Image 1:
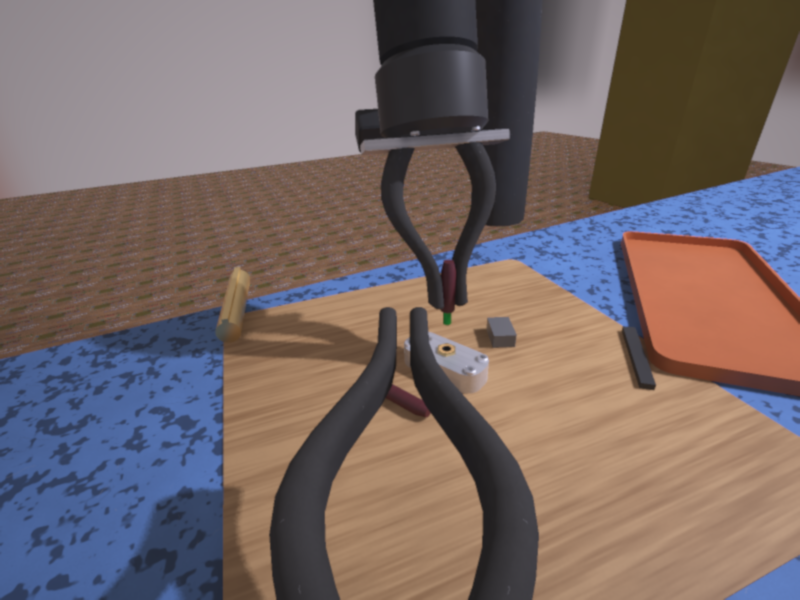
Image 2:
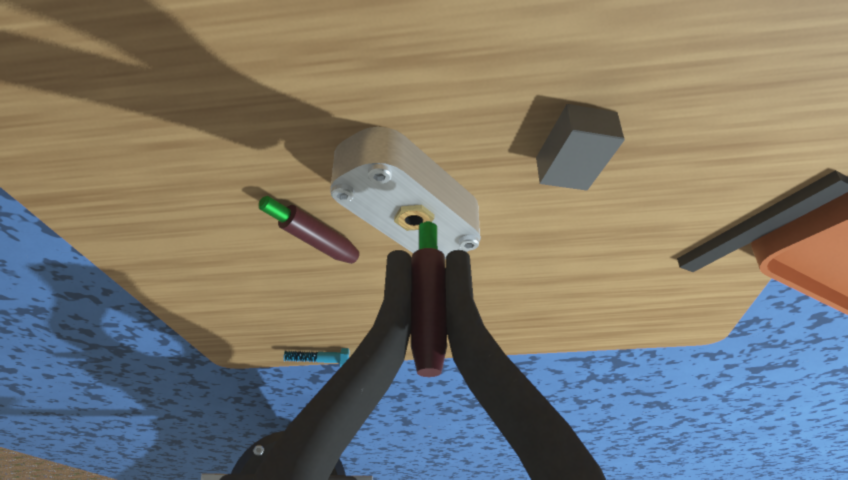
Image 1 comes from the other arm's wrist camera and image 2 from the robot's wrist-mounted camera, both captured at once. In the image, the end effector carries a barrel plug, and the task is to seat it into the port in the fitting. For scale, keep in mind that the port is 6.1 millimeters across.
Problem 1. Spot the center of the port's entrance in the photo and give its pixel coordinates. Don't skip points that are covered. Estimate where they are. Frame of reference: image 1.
(446, 348)

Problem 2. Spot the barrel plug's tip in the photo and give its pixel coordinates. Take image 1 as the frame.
(447, 324)

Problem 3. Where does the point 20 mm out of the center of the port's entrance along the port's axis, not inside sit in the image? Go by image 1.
(447, 322)

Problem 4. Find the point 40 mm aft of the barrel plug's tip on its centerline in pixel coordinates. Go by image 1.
(448, 268)

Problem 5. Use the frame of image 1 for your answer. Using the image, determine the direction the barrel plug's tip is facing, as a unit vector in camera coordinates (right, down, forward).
[0.04, 0.87, 0.48]

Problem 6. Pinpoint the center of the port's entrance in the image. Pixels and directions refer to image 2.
(414, 220)

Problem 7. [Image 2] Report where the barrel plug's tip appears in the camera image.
(427, 224)

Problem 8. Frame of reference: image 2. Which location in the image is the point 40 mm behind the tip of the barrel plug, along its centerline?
(429, 354)

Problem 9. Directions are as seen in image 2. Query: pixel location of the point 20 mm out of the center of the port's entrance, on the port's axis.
(413, 274)

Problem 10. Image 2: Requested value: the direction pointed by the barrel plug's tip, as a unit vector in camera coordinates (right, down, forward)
[0.00, -0.83, 0.55]

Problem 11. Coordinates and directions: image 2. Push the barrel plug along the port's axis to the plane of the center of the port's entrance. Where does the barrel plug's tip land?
(427, 196)

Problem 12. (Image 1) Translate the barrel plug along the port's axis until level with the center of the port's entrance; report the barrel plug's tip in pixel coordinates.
(446, 336)

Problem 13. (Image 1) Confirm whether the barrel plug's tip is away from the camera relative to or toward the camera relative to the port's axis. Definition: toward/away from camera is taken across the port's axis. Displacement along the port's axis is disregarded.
away

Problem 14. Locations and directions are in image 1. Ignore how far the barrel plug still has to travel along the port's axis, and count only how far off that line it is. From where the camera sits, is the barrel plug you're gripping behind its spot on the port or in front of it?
Behind

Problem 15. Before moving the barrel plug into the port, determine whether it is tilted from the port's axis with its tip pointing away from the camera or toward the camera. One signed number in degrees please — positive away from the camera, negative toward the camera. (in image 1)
-1

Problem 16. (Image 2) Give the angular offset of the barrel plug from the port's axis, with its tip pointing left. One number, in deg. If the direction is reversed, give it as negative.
0

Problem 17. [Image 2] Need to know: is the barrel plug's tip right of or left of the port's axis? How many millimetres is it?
right, 4.2 mm

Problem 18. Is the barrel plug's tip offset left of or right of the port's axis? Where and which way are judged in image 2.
right
